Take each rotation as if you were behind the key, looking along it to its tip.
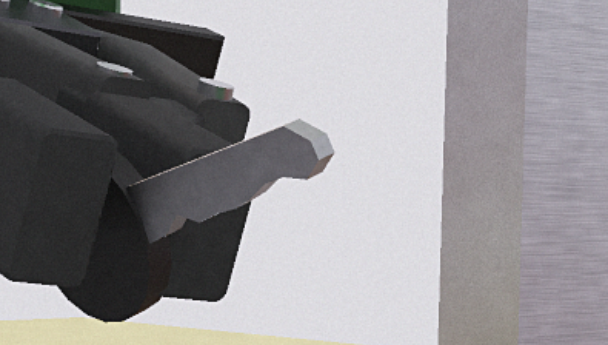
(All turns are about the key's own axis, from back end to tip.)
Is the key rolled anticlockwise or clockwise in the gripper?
Clockwise
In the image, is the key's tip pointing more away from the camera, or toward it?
Toward
